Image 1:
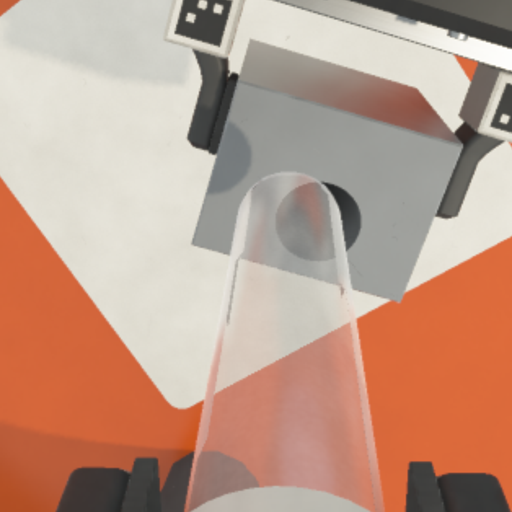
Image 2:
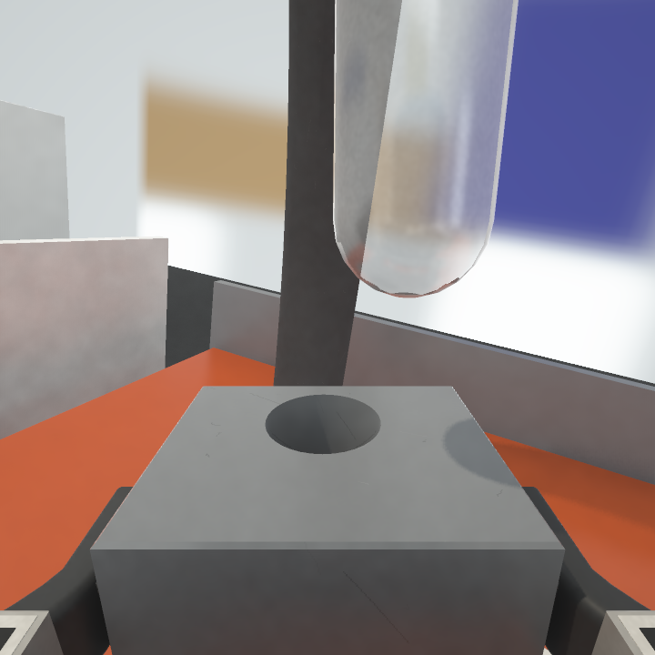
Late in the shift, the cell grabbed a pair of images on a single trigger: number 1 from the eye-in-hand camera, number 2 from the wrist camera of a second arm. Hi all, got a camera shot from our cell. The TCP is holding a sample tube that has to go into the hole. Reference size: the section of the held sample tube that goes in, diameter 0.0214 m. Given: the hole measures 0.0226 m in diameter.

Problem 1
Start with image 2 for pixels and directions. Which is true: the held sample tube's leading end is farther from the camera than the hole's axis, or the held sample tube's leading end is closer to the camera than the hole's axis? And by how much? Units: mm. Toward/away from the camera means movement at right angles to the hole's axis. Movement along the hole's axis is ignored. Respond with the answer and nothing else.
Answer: 12 mm closer

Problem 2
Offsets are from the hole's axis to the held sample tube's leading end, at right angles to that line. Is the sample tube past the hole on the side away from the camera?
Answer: No

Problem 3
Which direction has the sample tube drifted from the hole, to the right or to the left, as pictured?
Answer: It has drifted to the right.

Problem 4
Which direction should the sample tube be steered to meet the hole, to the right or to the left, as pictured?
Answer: It should be steered to the left.

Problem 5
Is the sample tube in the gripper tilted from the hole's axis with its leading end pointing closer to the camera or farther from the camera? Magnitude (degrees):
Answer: 2 deg closer

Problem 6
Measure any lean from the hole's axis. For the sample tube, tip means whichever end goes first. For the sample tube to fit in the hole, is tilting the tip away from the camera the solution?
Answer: Yes
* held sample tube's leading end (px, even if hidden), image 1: (289, 203)
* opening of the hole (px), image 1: (318, 222)
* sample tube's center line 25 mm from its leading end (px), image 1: (288, 256)
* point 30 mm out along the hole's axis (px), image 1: (324, 275)
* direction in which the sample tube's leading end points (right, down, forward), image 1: [0.04, -0.34, 0.94]
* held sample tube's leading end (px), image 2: (406, 295)
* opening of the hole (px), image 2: (323, 420)
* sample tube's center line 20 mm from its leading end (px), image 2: (414, 145)
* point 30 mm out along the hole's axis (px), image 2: (322, 267)
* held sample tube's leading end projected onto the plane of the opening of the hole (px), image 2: (396, 461)
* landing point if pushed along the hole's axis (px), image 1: (288, 163)
